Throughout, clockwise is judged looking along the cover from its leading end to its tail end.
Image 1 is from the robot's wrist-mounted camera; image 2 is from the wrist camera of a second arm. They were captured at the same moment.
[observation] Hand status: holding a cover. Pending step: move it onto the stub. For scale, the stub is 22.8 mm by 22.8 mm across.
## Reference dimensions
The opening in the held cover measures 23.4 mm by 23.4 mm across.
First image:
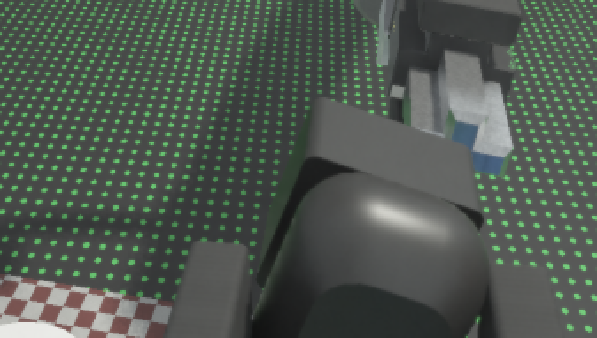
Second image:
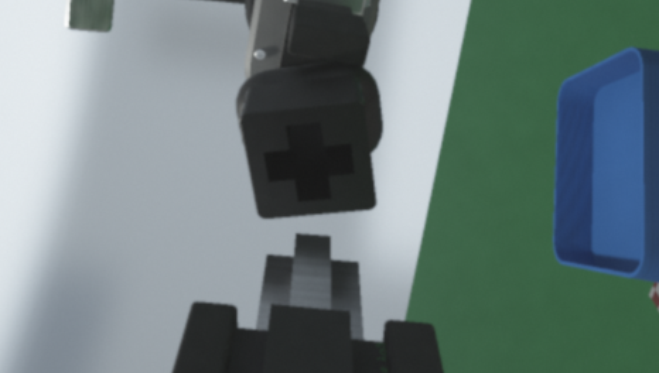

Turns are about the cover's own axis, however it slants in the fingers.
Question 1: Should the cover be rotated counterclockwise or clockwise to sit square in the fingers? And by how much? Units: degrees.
clockwise, 19 degrees
